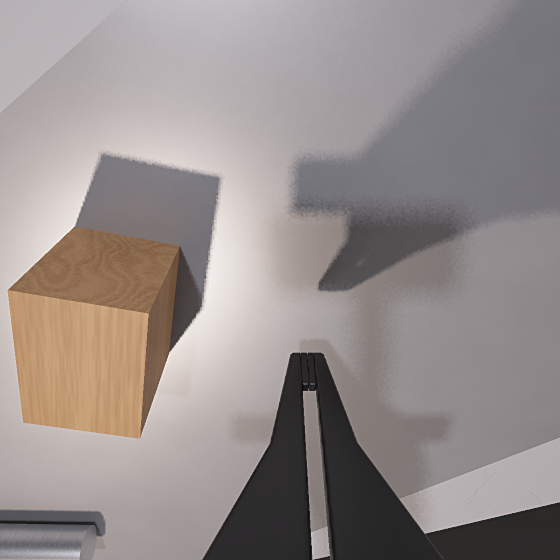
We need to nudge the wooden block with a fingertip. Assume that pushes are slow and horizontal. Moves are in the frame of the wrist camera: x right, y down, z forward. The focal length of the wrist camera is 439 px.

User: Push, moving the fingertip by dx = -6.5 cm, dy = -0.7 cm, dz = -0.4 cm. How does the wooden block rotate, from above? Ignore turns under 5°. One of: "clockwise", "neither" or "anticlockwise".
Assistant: neither

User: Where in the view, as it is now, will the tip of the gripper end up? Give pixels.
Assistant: (133, 337)

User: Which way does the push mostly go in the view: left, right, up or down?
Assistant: left

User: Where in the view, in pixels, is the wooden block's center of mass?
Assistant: (106, 329)

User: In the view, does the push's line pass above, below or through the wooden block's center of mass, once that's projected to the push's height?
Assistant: Through it

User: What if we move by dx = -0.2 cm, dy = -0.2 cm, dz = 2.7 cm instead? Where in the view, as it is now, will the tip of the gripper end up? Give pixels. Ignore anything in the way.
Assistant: (298, 340)

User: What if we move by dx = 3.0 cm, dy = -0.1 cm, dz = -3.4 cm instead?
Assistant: (411, 370)

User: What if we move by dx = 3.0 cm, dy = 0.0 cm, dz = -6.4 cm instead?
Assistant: (448, 401)

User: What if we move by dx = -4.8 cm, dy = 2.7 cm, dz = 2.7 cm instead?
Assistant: (195, 406)
